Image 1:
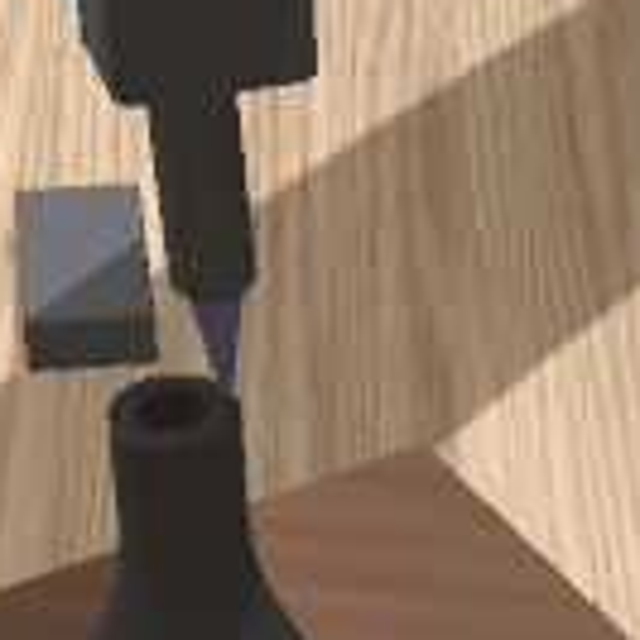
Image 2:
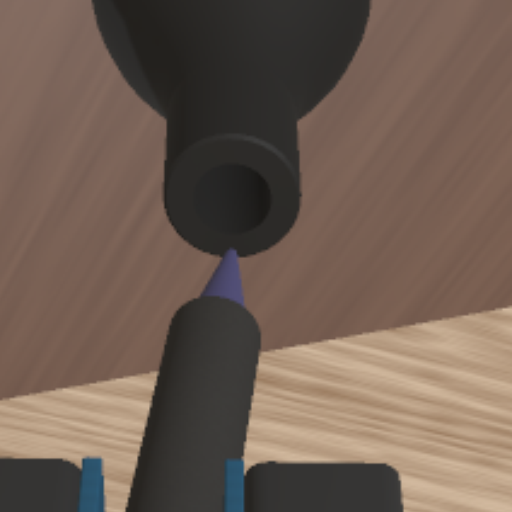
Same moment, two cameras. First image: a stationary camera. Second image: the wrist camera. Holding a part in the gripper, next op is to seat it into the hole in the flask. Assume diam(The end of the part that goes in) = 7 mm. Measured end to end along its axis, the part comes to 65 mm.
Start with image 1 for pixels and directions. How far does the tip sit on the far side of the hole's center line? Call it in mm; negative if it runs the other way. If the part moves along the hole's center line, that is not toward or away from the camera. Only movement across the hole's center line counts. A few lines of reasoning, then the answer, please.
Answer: Image 1: tip at (226, 392), hole at (173, 409)
Image 2: tip at (231, 254), hole at (232, 199)
Let g be the gap along the axis, d the offset away from image 1's camera, and s the offset to the right in image 1
s ≈ 6.3 mm
In image 1 it looks 1.6 mm out along the axis: 0.83 g + 0.56 d = 1.6
In image 2 it looks -0.1 mm across the axis (right is positive): 0.97 d - 0.22 s = -0.1
Solving: g = 1.0 mm, d = 1.3 mm
Final answer: 1.3
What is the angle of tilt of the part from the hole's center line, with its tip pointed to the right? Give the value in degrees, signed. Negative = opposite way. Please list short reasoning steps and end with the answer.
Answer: Tip at (226, 392)
30 mm back along its center line: (201, 185)
If it were straight, that would be at (210, 168)
The difference has a component of 9.7 px to the left
At about 9.12 px/mm, that's 9.7 / 9.12 = 1.1 mm
Its tail end leans asin(1.1 / 30) = 2° that way, so its tip points to the right
Final answer: 2
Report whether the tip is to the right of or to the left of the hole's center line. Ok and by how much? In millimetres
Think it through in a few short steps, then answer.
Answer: Tip at (226, 392), hole at (173, 409)
Gap along the axis ≈ 1.1 mm
Pushed straight in, it lands at (227, 400)
Its miss has a component of 54.2 px to the right
Scale that way ≈ 8.65 px/mm
Offset = 54.2 / 8.65 = 6.3 mm
Final answer: 6.3 mm right
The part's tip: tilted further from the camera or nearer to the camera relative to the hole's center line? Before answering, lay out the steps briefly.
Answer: Tip at (226, 392)
30 mm back along its center line: (201, 185)
If it were straight, that would be at (210, 168)
The difference has a component of 15.6 px nearer to the camera
At about 4.68 px/mm, that's 15.6 / 4.68 = 3.3 mm
Its tail end leans asin(3.3 / 30) = 6° that way, so its tip points further from the camera
Final answer: Further
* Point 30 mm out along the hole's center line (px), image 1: (154, 185)
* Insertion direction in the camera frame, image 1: [-0.05, 0.73, 0.68]
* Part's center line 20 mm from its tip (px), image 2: (212, 350)
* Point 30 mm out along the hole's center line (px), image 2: (232, 361)
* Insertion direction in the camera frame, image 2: [-0.03, -0.74, 0.68]
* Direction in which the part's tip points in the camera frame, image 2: [0.07, -0.69, 0.72]
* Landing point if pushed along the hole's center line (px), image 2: (231, 249)
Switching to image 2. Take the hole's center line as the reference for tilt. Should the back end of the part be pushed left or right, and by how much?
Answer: Right, 6°
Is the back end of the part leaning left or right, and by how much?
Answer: Left, 6°
